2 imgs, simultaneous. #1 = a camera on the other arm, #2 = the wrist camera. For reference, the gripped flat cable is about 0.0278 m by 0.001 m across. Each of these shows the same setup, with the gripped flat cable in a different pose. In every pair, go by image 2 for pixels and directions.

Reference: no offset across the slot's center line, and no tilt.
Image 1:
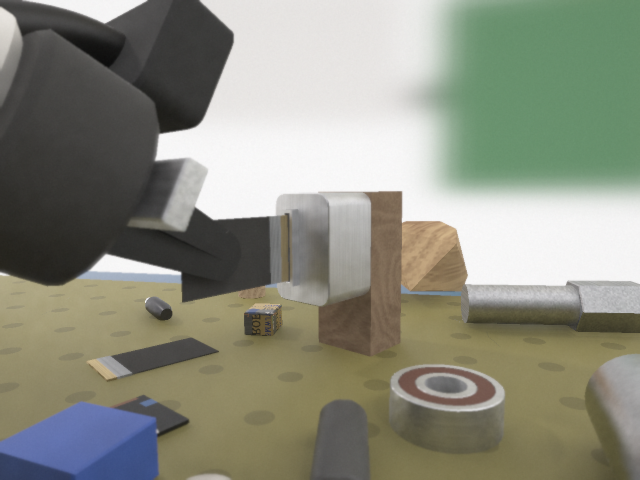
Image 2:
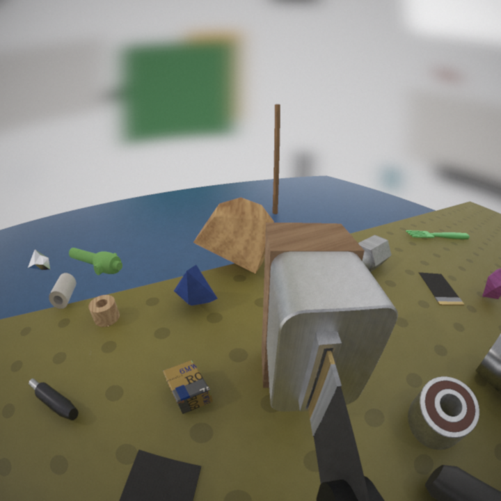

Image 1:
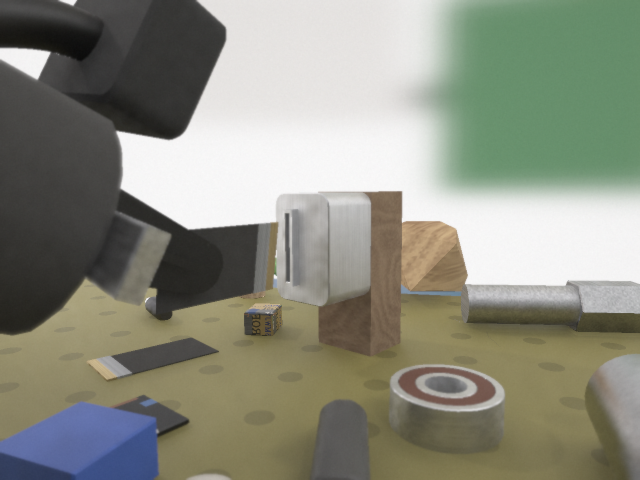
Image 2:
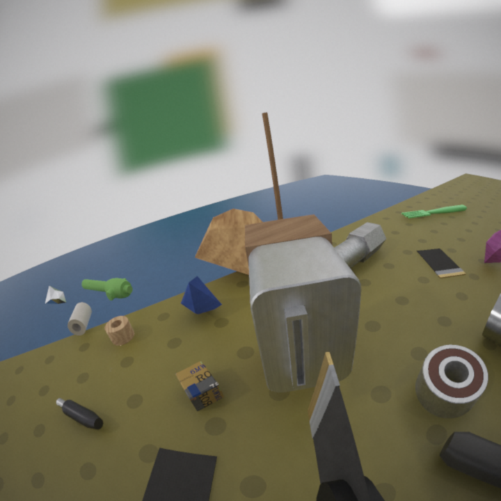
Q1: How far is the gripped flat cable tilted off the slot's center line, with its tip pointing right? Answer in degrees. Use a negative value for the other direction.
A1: +1
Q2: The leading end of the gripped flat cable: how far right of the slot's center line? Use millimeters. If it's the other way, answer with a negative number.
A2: +2.8
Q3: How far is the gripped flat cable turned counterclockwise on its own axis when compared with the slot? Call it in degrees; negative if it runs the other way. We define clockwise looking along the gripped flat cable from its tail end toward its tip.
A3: -9
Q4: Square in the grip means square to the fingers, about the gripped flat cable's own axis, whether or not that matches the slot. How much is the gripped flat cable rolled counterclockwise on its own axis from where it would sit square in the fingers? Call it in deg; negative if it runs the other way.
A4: 0
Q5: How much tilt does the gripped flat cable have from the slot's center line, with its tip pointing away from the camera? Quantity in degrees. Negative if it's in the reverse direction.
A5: 0
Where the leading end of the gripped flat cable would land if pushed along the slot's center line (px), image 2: (310, 359)

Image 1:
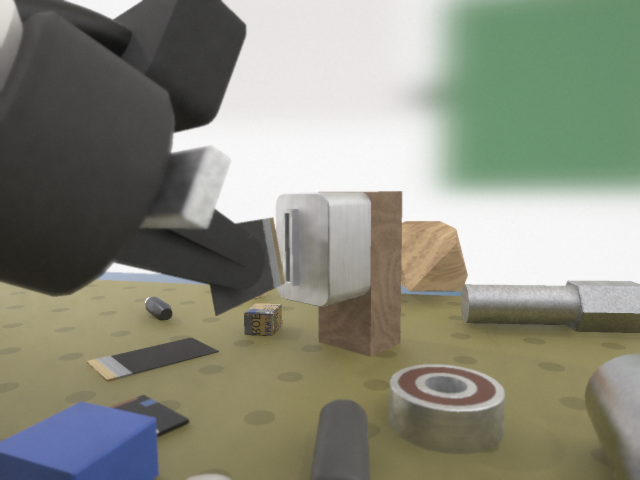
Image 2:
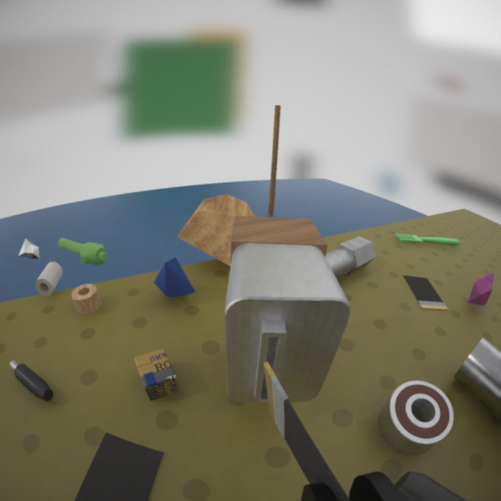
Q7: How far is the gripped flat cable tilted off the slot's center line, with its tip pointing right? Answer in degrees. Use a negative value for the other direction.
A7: -21
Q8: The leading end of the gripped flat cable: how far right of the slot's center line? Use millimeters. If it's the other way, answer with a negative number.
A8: -0.1
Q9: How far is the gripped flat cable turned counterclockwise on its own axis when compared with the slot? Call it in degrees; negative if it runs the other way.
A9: +9
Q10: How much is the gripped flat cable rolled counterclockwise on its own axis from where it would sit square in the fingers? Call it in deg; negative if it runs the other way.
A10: +7
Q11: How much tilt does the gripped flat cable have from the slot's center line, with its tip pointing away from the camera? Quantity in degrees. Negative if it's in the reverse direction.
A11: -4
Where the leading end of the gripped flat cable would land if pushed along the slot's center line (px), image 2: (268, 375)

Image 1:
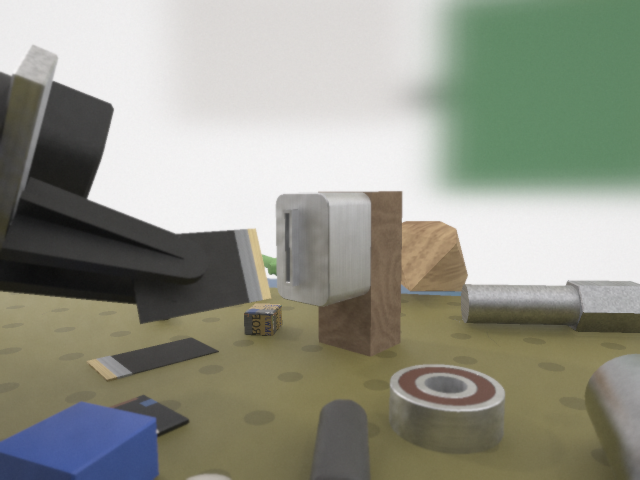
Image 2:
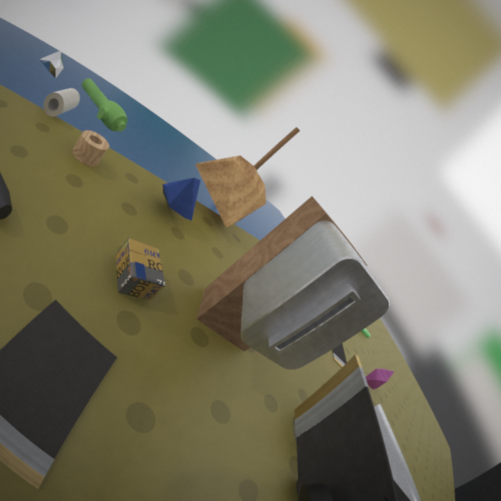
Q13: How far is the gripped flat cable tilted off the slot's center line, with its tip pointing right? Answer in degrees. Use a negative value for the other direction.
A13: +2
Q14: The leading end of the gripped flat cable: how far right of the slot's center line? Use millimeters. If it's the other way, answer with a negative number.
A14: -1.2
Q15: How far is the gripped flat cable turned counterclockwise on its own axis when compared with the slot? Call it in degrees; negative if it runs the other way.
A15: +19
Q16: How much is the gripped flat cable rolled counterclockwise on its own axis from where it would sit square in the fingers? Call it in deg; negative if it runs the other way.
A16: -26
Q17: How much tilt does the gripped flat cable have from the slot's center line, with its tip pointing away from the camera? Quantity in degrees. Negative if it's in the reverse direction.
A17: +4
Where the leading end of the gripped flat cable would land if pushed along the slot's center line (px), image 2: (313, 339)

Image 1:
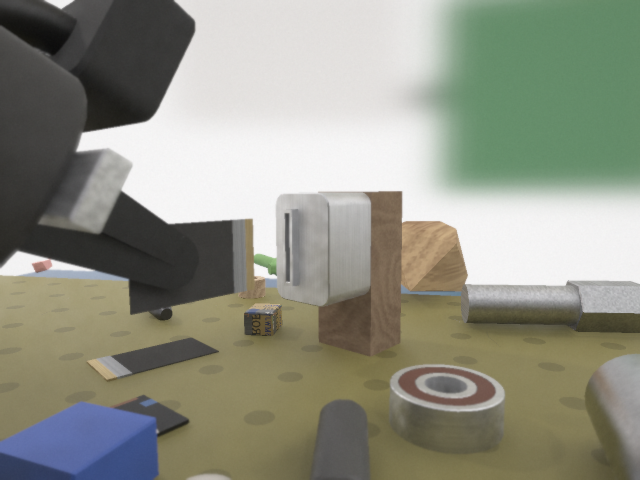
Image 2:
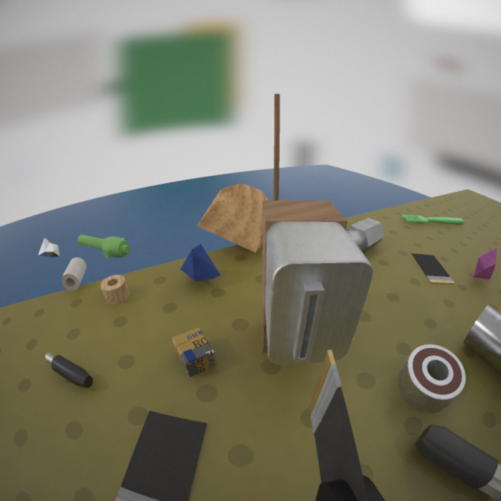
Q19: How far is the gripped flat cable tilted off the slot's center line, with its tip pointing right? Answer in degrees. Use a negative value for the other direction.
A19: 0
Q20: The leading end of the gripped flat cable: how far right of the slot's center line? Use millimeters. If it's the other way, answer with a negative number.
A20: -0.1
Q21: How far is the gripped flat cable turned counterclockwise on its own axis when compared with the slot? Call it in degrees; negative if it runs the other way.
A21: 0
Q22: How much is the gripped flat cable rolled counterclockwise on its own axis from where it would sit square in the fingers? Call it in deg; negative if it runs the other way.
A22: +1
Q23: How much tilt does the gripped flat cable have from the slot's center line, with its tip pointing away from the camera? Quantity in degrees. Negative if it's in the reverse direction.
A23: 0
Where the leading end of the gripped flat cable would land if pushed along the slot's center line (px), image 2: (307, 332)
